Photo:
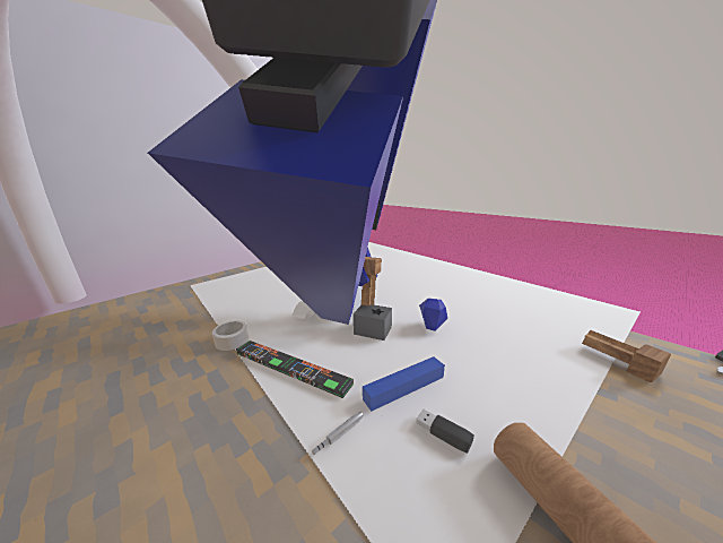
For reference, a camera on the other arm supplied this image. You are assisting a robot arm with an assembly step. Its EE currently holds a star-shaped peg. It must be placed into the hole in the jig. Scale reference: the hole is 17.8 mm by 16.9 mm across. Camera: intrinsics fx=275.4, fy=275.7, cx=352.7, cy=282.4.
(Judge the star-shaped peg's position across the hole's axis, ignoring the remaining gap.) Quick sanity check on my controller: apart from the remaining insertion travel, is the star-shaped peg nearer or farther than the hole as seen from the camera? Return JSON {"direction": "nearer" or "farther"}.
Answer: {"direction": "farther"}
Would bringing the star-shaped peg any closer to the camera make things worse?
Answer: No
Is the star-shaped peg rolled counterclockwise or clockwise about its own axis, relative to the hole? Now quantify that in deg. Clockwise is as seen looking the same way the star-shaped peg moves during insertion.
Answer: Can't tell exactly from this view: somewhere between 6.0° clockwise and 32.0° counterclockwise. A closer look or another angle would help.
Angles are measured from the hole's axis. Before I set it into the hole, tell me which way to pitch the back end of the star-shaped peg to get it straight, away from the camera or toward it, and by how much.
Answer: Toward the camera by 10.6°
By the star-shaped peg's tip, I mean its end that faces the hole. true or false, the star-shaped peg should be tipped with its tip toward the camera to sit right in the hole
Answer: false
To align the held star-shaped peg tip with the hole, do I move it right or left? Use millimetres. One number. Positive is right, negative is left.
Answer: 12
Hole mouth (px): [377, 311]
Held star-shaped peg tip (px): [367, 304]
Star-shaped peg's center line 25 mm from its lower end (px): [368, 284]
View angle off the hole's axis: 61.2°
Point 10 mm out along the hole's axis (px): [377, 304]
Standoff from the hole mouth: 2 mm
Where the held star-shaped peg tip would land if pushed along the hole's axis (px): [367, 305]
